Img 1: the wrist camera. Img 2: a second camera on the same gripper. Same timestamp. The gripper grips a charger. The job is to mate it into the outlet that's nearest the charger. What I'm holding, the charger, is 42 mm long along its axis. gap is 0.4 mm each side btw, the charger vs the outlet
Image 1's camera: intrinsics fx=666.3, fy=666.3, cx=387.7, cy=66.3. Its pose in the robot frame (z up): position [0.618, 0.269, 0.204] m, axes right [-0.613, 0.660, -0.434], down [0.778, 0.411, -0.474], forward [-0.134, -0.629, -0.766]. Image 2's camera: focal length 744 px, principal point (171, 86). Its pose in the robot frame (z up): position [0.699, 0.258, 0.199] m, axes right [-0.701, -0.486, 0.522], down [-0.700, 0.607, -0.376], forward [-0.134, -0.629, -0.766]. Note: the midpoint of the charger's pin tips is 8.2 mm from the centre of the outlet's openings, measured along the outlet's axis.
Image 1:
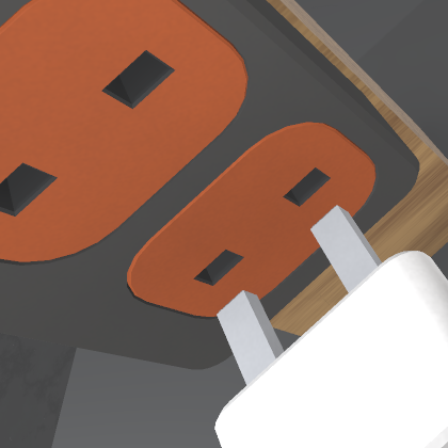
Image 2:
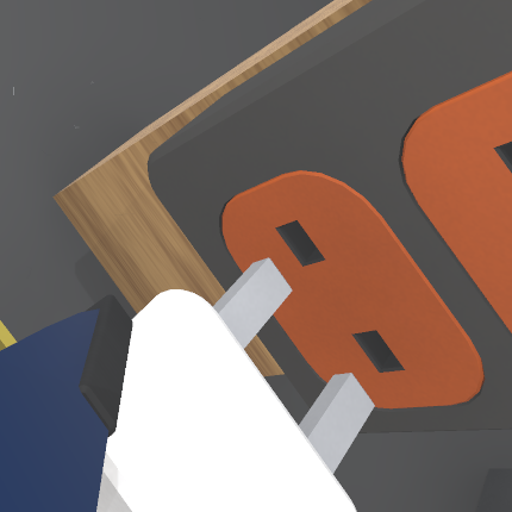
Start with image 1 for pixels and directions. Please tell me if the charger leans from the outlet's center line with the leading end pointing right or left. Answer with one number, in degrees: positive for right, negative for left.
0
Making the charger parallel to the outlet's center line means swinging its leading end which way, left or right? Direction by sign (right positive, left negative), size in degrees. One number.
0
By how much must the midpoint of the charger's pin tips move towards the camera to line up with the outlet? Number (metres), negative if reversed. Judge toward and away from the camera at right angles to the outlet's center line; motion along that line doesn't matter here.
-0.0001
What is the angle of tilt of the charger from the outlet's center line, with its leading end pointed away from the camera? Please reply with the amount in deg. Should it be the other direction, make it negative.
0
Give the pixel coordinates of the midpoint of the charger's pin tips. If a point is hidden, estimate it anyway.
(282, 260)
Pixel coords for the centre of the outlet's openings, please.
(263, 227)
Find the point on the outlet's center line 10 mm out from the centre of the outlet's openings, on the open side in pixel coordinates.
(286, 268)
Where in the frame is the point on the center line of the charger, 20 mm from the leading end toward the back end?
(334, 356)
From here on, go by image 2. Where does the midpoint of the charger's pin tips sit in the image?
(314, 331)
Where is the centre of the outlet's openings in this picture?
(338, 297)
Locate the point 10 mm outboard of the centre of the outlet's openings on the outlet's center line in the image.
(308, 338)
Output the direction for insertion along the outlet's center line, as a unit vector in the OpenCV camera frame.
[0.62, -0.45, 0.64]
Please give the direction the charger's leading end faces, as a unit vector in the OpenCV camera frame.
[0.62, -0.44, 0.65]
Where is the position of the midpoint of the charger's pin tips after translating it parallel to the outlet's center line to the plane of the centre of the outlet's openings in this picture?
(339, 298)
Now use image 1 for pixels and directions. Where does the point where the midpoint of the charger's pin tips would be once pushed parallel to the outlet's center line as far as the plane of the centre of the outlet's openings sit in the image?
(263, 227)
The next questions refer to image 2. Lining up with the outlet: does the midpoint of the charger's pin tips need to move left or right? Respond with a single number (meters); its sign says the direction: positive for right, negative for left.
-0.0001
